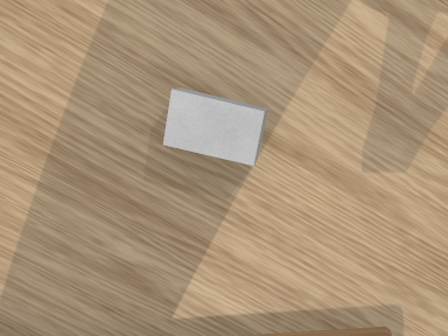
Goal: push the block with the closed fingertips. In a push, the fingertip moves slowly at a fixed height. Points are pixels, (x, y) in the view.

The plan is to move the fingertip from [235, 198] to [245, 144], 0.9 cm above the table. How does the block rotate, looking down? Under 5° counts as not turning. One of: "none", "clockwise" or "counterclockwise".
counterclockwise
